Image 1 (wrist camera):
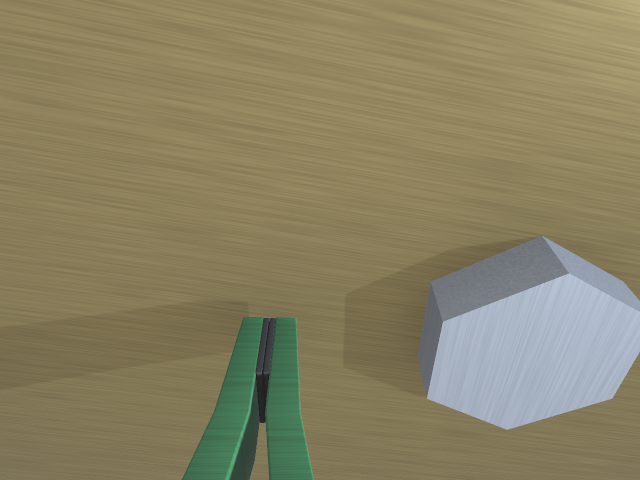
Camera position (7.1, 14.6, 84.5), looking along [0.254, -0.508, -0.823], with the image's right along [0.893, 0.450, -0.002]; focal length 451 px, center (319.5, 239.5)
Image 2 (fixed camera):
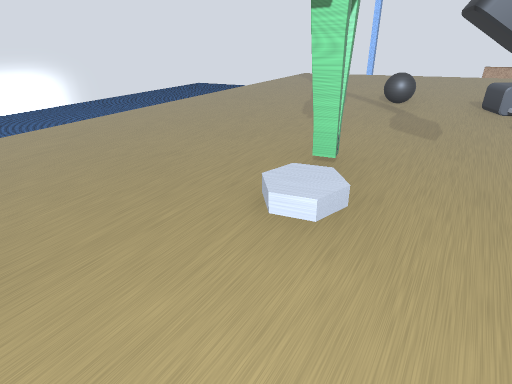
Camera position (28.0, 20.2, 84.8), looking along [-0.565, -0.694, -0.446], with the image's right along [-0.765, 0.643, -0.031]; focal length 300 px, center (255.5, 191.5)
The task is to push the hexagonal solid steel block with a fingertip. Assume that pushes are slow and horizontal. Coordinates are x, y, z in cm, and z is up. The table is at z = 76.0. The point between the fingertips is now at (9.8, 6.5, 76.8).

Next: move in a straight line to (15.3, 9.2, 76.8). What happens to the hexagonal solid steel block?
It slides along with almost no turn.

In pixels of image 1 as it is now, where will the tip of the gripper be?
(519, 347)

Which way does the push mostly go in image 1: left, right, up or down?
right
